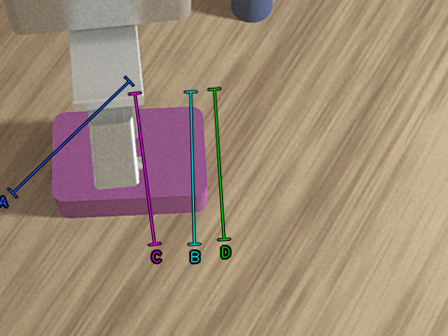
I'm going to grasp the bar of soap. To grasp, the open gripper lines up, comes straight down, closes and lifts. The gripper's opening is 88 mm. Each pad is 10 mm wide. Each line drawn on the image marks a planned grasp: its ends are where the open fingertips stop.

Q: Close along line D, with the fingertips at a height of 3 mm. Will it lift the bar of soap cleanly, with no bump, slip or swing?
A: No
